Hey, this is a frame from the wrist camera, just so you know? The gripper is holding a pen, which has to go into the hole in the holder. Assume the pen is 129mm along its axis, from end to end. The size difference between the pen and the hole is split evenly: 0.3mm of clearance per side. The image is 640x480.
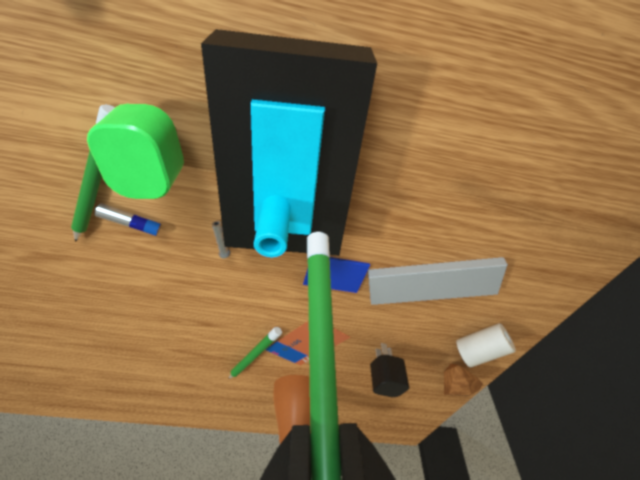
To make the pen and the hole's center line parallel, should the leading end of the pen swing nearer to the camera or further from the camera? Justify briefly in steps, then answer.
If it were straight, the pen would be seen about 42° from end-on
It's seen about 56° from end-on
Its tail end leans 56 - 42 = 14° further from the camera, so its leading end points nearer to the camera
Answer: Further

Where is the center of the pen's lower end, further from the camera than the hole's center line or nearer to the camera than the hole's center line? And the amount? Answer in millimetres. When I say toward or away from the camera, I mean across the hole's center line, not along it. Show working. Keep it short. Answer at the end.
Leading end at (317, 236), hole at (270, 246)
Gap along the axis ≈ 9.9 mm
Pushed straight in, it lands at (318, 224)
Its miss has a component of 26.5 px nearer to the camera
Scale that way ≈ 1.4 px/mm
Offset = 26.5 / 1.4 = 18.9 mm
Answer: 18.9 mm nearer

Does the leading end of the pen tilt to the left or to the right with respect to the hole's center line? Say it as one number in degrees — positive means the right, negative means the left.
-4
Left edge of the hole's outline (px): (260, 245)
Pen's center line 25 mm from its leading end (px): (319, 282)
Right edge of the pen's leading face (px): (326, 237)
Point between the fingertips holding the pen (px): (324, 436)
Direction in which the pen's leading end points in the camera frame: [-0.03, -0.84, 0.55]
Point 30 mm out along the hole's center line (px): (263, 288)
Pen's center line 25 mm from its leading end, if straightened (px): (317, 274)
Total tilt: 15°
